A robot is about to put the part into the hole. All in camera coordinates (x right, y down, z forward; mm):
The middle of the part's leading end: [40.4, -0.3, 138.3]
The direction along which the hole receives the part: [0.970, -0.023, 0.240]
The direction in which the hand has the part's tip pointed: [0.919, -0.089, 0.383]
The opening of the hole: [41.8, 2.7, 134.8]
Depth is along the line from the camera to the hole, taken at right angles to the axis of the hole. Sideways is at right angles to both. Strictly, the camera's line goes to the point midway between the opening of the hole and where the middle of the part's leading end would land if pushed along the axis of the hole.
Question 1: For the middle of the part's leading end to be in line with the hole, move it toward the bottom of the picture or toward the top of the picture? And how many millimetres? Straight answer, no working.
down, 3 mm

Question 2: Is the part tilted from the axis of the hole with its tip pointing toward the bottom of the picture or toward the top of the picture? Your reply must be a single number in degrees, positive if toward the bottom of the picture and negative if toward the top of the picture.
-4

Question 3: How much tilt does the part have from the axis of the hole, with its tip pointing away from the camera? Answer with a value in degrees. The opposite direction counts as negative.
9

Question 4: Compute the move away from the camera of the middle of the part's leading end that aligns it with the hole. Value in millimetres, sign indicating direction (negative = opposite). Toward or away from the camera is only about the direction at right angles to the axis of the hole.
-4
